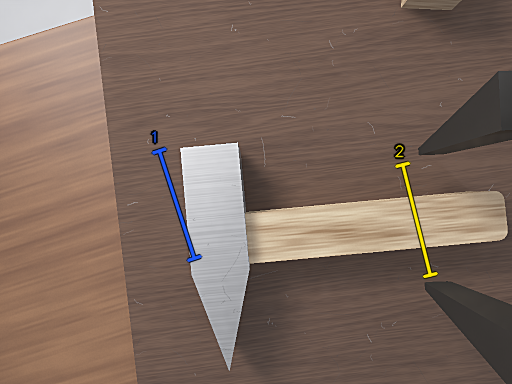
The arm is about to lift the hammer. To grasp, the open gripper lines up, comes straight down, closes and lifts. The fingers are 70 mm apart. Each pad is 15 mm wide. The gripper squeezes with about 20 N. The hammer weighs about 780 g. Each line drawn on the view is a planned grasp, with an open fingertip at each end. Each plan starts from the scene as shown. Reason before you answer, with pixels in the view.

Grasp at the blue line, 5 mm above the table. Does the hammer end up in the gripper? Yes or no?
Open fingertips: (159, 151) and (194, 258)
Way in: a finger hits the hammer at (190, 265).
Answer: No

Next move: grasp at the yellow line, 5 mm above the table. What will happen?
Open fingertips: (402, 164) and (430, 275)
Way in: clear.
The fingers overlap it by 18 mm from their tips.
Width at the pads: 30 mm
Once gripped, the pads press on it about 10° from head-on.
Weight: about 780 g
Center of mass: (231, 231), 113 mm horizontally from the middle of where it's gripped
That's more twist than the pads can resist.
Answer: It swings in the fingers, since they grip too far from its center of mass.
